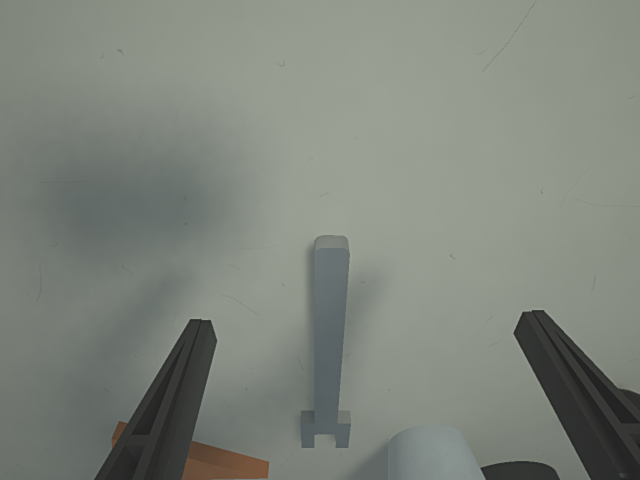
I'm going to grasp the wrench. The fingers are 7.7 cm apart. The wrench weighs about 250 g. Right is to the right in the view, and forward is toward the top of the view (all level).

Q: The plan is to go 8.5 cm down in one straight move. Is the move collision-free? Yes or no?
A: No
